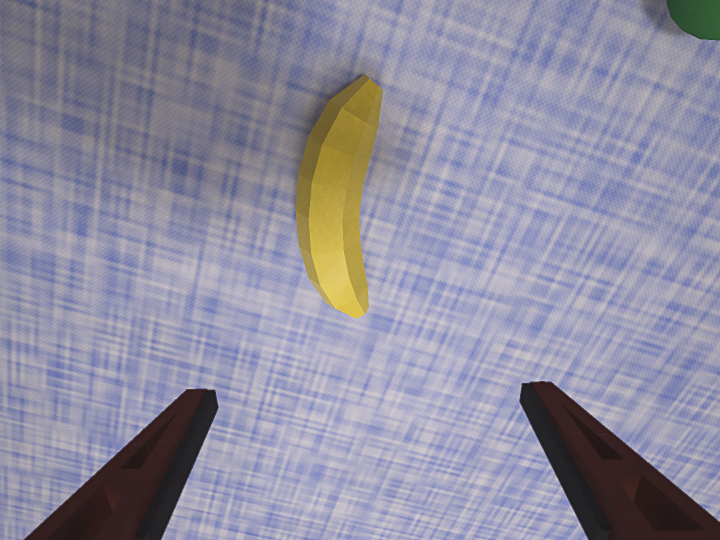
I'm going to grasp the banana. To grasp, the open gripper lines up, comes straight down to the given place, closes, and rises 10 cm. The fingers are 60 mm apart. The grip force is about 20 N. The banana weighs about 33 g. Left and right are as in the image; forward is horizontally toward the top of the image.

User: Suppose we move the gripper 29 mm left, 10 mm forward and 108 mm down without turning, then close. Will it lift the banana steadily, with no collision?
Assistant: Yes.

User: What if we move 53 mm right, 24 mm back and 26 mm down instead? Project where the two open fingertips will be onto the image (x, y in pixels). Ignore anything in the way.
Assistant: (448, 406) and (668, 401)

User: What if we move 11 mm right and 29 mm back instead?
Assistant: (281, 500) and (549, 495)

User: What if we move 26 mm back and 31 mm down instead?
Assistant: (261, 397) and (470, 393)

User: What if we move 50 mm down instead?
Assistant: (267, 290) and (464, 285)
